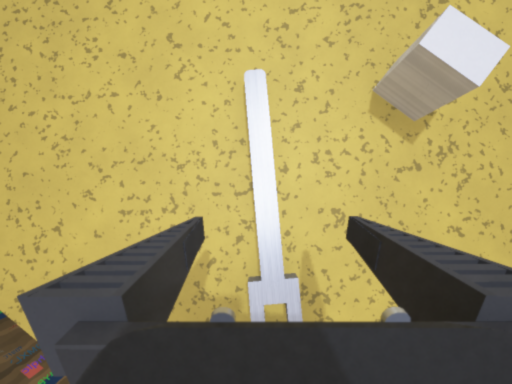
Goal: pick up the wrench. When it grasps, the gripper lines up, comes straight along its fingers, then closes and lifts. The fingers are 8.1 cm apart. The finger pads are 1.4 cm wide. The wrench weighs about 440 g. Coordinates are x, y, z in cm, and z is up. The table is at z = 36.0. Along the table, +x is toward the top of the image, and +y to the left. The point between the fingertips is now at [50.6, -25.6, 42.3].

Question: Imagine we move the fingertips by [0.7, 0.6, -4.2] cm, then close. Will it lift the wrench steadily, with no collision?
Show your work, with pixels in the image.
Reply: Open fingertips: [211, 212] and [312, 211]
Their height above the table: 2.1 cm
Way in: clear.
Between the pads: nothing. They close 0.8 cm short of it.
Answer: No.
